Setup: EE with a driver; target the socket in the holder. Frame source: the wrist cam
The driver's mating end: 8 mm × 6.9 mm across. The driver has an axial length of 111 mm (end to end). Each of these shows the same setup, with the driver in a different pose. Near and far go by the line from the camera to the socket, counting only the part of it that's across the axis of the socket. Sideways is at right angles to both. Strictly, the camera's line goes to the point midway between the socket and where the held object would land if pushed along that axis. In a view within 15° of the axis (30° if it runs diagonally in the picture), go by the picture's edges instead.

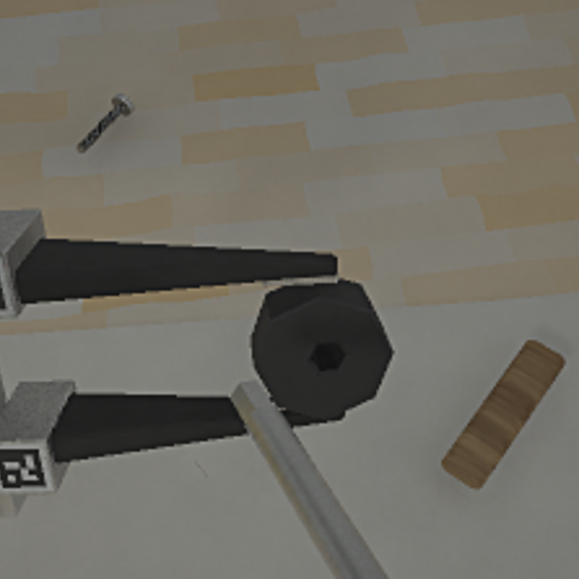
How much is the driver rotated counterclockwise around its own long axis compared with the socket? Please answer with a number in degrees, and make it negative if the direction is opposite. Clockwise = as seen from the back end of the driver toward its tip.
-6.6
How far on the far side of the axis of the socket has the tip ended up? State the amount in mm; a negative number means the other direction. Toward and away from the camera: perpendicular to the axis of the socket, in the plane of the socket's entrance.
-8.8
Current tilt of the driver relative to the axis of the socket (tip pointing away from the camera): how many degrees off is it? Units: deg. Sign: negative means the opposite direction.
-10.4
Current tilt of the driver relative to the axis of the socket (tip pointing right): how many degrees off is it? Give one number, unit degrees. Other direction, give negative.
-16.5

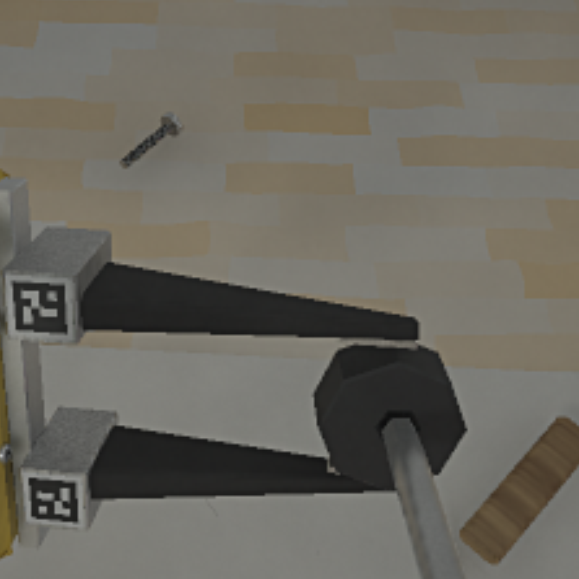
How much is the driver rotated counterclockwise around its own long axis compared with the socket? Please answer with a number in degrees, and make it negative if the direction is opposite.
0.0
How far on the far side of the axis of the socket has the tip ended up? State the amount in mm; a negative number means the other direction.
0.0
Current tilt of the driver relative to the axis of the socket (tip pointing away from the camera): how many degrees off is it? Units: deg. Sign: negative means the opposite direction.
-0.1
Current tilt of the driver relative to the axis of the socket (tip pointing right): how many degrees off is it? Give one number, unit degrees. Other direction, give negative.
0.0

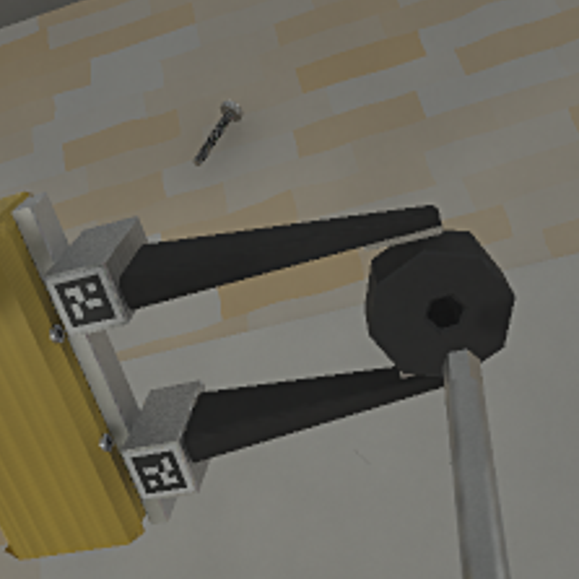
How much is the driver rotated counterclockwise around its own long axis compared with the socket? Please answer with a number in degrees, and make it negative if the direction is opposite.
0.5
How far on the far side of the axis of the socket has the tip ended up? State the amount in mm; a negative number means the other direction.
4.3
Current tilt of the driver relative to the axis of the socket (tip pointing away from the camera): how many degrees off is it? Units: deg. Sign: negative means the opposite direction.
-8.0
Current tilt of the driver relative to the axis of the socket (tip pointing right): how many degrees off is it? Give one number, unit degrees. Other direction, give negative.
7.7

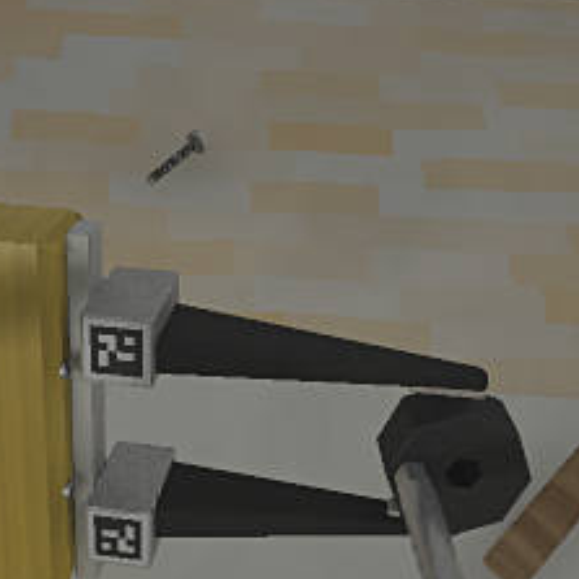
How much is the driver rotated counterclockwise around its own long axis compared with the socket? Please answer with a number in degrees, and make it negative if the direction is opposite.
1.4
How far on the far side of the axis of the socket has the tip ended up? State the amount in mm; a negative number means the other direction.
-5.0
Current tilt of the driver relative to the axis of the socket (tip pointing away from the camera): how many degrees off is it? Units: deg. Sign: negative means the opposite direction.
7.2

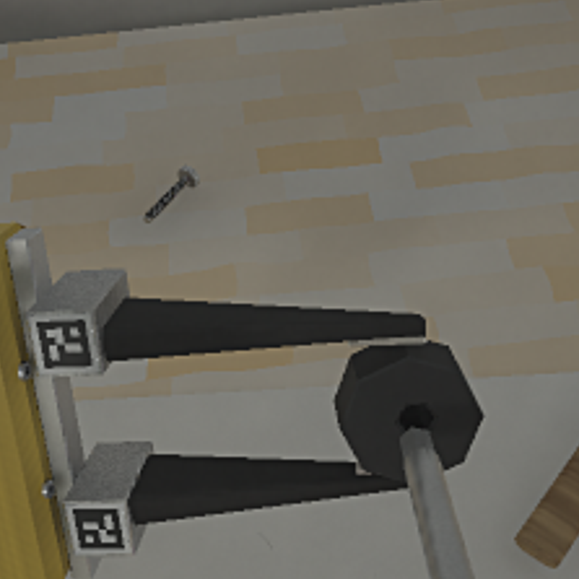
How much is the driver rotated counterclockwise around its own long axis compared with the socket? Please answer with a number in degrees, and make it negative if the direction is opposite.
-17.3
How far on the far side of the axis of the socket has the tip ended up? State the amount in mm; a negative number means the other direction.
0.1
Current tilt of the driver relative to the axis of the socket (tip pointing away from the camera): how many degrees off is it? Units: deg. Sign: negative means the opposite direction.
-1.0
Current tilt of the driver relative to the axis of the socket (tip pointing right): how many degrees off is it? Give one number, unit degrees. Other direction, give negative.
2.5

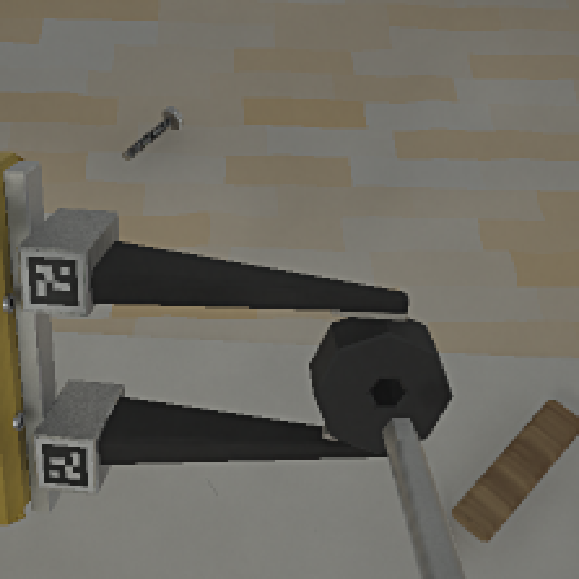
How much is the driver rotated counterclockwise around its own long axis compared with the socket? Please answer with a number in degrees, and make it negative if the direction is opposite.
0.0
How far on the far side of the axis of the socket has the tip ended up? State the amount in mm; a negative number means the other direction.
0.0
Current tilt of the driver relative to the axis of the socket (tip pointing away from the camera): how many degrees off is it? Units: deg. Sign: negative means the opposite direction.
0.0
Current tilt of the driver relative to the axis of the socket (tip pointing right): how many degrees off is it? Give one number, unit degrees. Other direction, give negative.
0.0

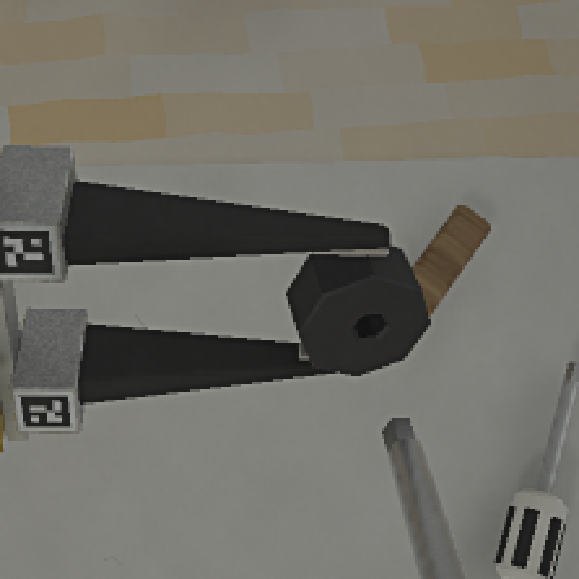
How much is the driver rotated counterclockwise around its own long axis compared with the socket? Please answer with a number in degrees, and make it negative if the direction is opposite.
0.0
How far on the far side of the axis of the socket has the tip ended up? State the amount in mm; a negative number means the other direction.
4.3
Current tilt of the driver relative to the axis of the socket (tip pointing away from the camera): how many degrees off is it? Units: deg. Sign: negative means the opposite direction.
20.1
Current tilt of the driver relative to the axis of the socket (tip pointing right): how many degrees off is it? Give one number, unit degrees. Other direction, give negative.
2.2

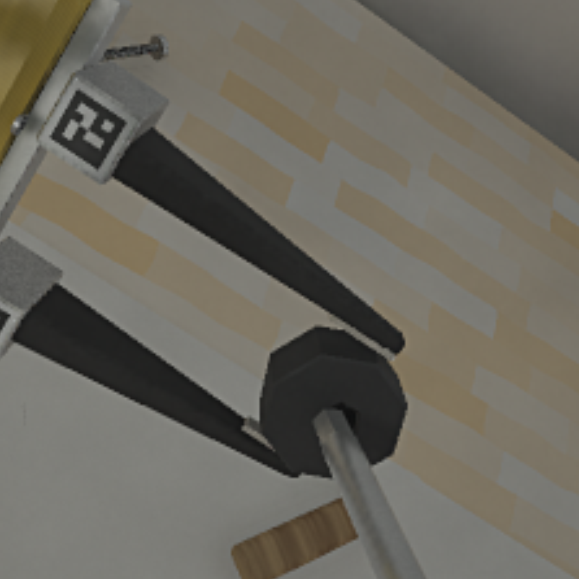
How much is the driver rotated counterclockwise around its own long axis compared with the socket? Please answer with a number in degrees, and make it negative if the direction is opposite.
21.3
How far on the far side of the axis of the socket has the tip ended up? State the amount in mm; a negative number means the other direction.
-2.7
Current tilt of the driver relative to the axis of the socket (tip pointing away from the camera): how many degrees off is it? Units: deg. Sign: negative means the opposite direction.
-3.7
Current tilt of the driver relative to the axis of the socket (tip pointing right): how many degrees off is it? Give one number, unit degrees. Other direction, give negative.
-8.9
